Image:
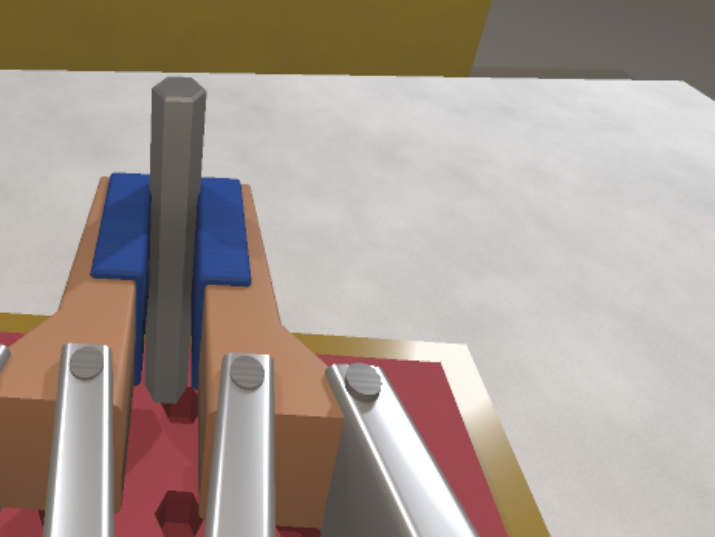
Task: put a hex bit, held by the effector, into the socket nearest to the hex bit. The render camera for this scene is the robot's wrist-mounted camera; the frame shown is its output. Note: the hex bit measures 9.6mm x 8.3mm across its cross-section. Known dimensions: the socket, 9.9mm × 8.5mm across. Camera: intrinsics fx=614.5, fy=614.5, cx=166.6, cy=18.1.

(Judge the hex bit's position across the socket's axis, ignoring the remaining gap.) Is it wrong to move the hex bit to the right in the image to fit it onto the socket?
No

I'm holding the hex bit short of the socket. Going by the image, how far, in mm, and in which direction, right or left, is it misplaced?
3.9 mm, left

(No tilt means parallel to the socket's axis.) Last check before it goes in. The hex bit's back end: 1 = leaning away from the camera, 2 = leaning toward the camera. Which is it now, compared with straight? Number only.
1
